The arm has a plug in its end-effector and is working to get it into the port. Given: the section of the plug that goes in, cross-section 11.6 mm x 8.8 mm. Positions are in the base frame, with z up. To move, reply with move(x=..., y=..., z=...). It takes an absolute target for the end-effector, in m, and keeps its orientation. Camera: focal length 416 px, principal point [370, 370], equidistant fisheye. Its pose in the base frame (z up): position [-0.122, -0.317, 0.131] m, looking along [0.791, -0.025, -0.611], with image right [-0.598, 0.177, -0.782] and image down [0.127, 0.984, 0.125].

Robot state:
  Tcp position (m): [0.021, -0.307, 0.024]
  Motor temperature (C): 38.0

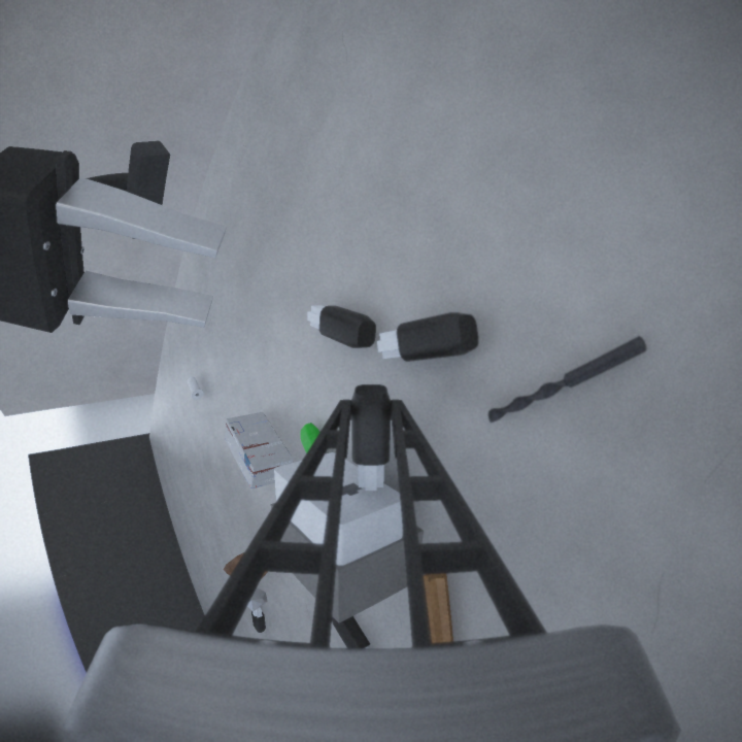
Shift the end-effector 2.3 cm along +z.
move(x=0.021, y=-0.307, z=0.047)
